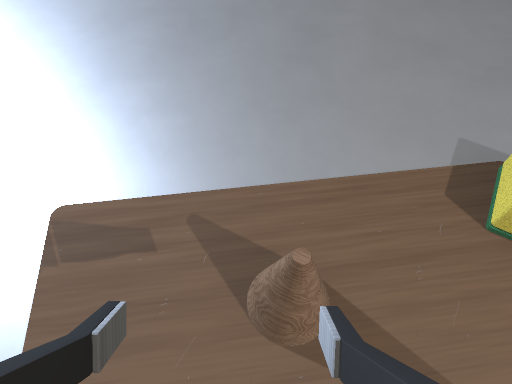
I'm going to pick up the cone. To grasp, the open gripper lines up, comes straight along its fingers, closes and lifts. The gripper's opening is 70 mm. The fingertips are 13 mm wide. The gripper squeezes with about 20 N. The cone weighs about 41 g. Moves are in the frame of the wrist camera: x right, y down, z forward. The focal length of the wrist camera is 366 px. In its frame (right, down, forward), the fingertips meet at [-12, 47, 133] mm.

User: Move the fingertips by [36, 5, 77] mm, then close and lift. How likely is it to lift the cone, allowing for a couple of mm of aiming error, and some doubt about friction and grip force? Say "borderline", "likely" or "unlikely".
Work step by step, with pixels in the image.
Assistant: Open fingertips: [236, 280] and [358, 283]
Their height above the table: 38 mm
Way in: clear.
The fingers overlap it by 21 mm from their tips.
Width at the pads: 30 mm
Once gripped, the pads press on it about 20° from head-on.
Weight: about 41 g
Center of mass: [291, 290]
The pads can hold that.
Answer: likely

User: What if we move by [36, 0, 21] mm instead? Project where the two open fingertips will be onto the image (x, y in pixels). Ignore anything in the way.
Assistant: [230, 300] and [396, 304]

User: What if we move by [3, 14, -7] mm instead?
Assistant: [128, 364] and [331, 368]

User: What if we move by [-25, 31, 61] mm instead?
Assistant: [121, 336] and [252, 339]

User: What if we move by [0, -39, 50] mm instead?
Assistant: [162, 205] and [301, 208]

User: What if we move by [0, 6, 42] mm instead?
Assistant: [158, 300] and [303, 303]
